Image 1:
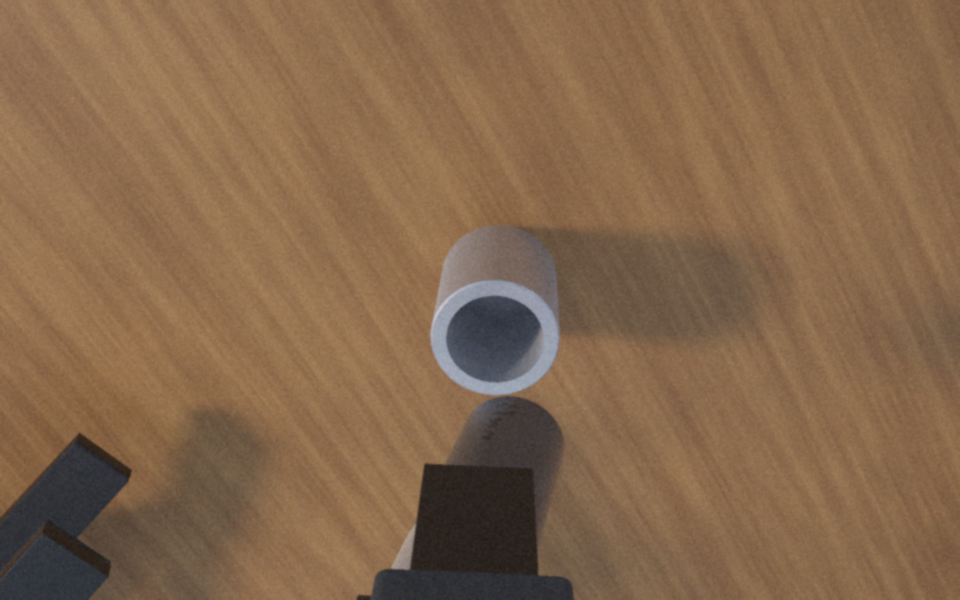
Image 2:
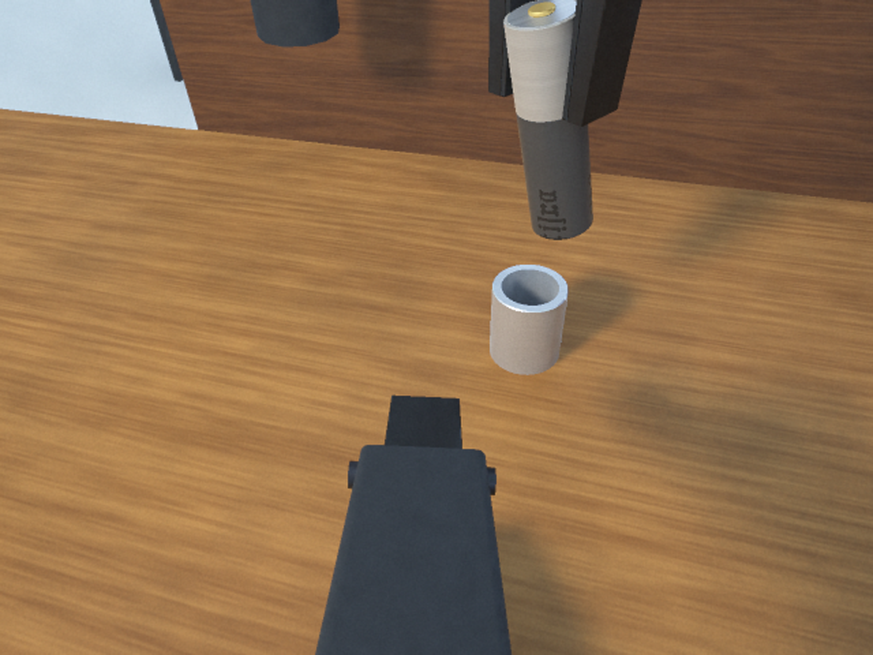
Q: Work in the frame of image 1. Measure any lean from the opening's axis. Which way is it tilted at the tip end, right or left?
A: right

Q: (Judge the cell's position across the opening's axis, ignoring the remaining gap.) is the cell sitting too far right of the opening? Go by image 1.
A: yes

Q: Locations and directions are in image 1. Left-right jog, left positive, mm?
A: 4.8 mm

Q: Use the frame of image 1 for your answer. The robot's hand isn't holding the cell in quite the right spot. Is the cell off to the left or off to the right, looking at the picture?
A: It's off to the right.

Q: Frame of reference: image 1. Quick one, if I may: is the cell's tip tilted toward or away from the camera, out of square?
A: Away

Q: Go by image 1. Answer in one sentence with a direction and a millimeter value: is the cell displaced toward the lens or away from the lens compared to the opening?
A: It is displaced 7.2 mm away from the lens.

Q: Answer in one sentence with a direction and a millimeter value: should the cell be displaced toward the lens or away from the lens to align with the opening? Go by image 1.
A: It should be displaced 7.2 mm toward the lens.

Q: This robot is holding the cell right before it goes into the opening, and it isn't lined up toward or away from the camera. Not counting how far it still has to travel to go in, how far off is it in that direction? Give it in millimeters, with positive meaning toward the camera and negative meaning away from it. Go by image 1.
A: -7.2 mm
